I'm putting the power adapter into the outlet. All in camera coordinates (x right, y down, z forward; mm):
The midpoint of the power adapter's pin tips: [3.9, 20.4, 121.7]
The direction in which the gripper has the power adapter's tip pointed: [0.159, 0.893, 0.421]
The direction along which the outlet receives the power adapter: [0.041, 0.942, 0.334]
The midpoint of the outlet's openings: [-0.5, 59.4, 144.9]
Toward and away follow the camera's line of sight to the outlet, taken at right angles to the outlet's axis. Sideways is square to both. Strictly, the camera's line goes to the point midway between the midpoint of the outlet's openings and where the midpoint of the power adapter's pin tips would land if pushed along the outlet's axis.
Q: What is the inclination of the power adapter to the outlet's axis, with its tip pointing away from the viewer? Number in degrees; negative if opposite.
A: 6
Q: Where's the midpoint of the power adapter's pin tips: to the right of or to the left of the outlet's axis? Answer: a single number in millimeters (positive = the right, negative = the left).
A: 6.1
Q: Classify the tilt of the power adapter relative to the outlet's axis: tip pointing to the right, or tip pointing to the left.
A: Right
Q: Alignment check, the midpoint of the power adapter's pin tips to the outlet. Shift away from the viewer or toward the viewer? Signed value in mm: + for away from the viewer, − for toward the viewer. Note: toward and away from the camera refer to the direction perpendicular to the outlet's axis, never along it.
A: 9.0
